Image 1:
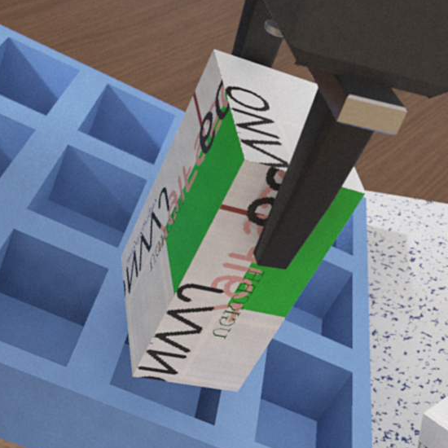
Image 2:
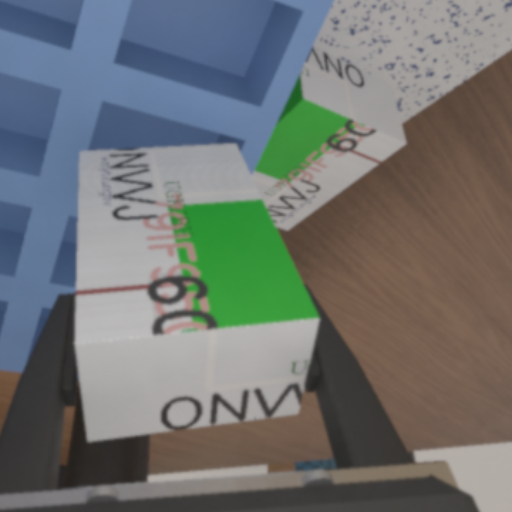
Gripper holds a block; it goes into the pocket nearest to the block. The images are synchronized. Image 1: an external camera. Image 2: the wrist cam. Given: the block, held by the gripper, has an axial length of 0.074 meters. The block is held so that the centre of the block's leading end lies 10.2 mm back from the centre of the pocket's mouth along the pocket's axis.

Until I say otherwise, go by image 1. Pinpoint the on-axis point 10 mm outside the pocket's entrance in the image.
(189, 327)
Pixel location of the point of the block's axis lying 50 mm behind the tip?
(245, 193)
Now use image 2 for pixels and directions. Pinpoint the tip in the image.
(159, 189)
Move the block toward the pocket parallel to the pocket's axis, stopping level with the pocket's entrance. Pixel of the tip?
(157, 173)
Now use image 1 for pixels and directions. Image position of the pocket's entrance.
(177, 350)
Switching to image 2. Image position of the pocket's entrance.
(161, 163)
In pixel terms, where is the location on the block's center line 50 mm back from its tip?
(181, 299)
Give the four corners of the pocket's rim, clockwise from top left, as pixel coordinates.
(102, 100), (245, 140), (211, 216), (77, 185)
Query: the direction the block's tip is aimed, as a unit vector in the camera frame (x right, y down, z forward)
[-0.16, -0.54, 0.82]
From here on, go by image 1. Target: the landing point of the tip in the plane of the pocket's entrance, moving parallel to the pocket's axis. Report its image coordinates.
(164, 345)
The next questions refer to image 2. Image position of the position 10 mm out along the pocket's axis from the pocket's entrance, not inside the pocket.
(163, 178)
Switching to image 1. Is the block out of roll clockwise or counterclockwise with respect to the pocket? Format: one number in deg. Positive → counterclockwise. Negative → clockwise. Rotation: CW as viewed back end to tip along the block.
+18.3
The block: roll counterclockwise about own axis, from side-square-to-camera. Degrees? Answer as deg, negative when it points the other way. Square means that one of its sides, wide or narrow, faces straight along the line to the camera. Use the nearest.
+25.9
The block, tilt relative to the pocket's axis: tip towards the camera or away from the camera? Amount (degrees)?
Away, 2.3 degrees
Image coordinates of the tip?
(176, 321)
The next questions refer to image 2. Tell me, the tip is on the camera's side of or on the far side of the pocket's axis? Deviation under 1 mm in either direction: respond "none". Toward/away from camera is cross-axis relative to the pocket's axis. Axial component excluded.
Far side
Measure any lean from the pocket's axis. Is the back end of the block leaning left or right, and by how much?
Right, 2.1°
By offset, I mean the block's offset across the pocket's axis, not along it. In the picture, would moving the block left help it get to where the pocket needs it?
No
